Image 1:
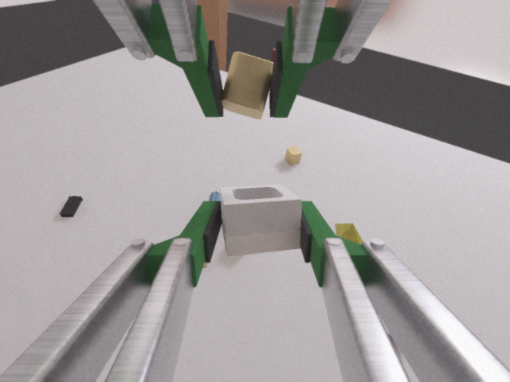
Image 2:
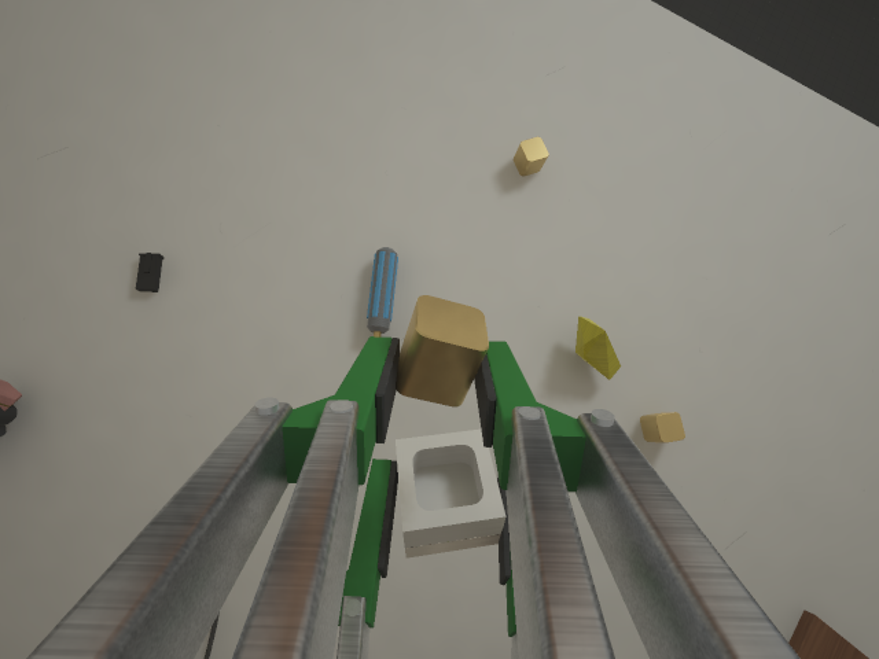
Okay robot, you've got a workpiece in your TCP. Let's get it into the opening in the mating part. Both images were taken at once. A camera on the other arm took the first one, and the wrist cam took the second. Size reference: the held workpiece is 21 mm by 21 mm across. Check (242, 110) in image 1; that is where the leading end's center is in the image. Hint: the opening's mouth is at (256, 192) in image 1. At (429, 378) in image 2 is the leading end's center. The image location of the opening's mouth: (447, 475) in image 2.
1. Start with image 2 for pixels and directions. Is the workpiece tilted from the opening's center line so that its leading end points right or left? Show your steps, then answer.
Leading end at (429, 378)
20 mm back along its center line: (449, 328)
If it were straight, that would be at (428, 332)
The difference has a component of 20.7 px right
At about 3.55 px/mm, that's 20.7 / 3.55 = 5.8 mm
Its rear end leans asin(5.8 / 20) = 17° that way, so its leading end points left
Answer: left
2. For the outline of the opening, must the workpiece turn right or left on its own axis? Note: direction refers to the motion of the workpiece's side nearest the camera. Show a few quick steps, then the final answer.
Across its leading end, its midline runs from (398, 371) to (460, 385)
Matched to the opening, that would run from (398, 374) to (459, 381)
So it's rolled about 10° left
Answer: right
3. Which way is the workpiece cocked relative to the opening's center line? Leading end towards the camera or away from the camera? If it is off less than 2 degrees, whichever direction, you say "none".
towards
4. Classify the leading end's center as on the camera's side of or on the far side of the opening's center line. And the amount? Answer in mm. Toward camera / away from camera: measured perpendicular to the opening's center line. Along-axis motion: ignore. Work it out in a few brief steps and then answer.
Image 2: leading end at (429, 378), opening at (447, 475)
Image 1: leading end at (242, 110), opening at (256, 192)
Let g be the gap along the axis, d the offset away from image 2's camera, and s the offset to the right in image 2
s ≈ -5.9 mm
In image 2 it looks 28.3 mm out along the axis: 0.46 g + 0.89 d + 0.03 s = 28.3
In image 1 it looks 41.4 mm out along the axis: 0.97 g + 0.24 d + 0.01 s = 41.4
Solving: g = 39.9 mm, d = 11.4 mm
Answer: far side, 11.4 mm
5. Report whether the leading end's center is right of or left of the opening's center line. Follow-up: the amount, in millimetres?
left, 5.9 mm
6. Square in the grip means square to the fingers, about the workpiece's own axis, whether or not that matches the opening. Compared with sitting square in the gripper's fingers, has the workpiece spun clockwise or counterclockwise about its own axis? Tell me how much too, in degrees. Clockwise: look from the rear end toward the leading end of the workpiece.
counterclockwise, 1 degree
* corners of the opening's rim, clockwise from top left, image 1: (230, 189), (273, 186), (286, 197), (235, 200)
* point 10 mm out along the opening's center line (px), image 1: (256, 172)
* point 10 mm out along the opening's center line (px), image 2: (447, 461)
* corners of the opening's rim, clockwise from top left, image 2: (411, 450), (472, 442), (486, 502), (417, 512)
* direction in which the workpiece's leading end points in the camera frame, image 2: [-0.30, 0.78, 0.55]
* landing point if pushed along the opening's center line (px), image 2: (430, 447)
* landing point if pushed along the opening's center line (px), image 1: (244, 188)
